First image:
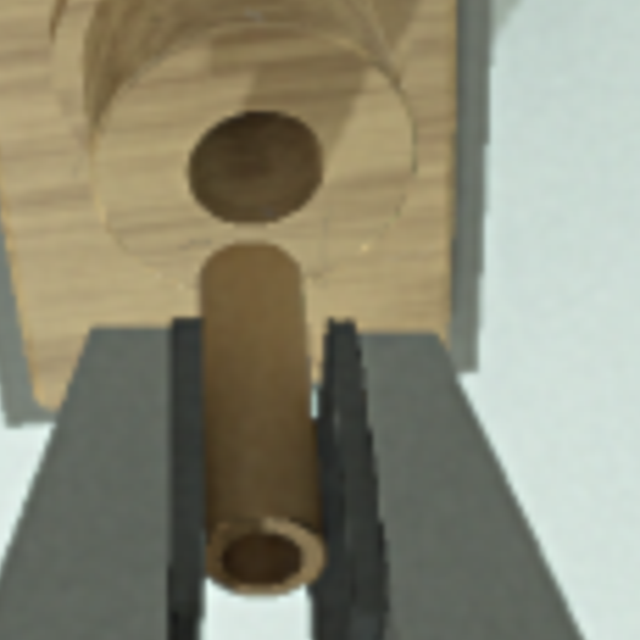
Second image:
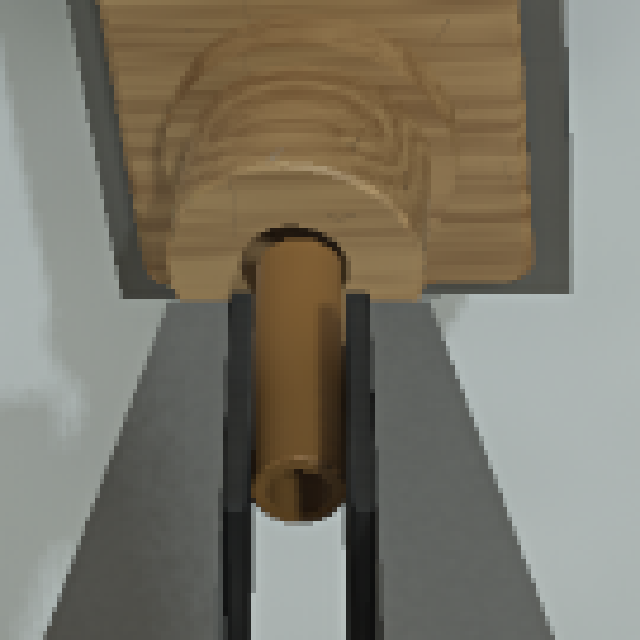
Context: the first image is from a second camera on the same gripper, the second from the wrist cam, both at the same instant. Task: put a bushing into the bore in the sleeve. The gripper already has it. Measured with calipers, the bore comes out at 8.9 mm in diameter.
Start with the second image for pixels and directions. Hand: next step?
Tilt the bushing's rear end 5° to the left, pivoting on its tip. Shift the bushing 4.7 mm further from the camera. Then slide it straight in.
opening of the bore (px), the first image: (256, 169)
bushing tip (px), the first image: (250, 283)
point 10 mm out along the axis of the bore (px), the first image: (277, 266)
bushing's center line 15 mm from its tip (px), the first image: (258, 452)
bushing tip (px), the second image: (299, 271)
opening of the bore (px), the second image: (294, 268)
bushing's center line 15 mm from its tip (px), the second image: (299, 410)
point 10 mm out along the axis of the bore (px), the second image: (282, 354)
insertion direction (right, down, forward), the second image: [0.09, -0.54, 0.83]
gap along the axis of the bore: 5.7 mm
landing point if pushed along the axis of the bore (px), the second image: (305, 224)
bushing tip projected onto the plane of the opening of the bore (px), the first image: (239, 229)
